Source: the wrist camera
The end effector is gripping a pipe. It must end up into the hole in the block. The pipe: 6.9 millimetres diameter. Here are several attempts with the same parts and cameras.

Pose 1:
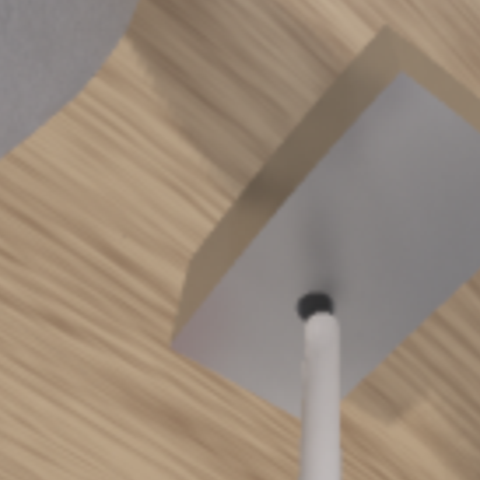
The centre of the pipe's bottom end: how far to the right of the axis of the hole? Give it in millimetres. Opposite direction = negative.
1
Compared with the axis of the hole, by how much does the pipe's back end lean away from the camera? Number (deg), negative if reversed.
-2
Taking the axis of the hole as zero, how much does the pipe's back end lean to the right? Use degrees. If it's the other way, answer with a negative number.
-1
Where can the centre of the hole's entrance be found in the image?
x=315, y=308

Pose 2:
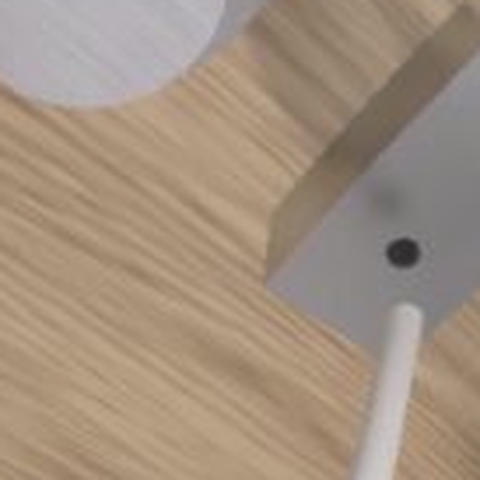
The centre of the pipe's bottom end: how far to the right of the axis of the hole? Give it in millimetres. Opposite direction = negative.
-2
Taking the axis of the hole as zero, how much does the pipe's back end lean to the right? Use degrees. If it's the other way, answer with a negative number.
-11
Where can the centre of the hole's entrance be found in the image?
x=403, y=253

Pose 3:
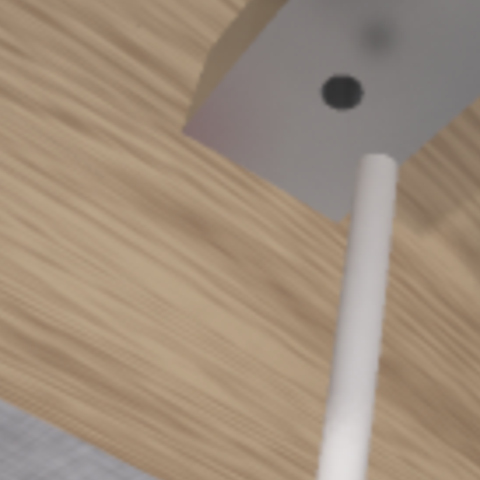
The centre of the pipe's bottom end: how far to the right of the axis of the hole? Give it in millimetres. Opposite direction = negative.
7
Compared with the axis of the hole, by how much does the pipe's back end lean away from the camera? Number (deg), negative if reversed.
15
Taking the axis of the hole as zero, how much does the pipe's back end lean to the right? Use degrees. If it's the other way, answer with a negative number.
-4
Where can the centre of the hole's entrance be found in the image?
x=342, y=92
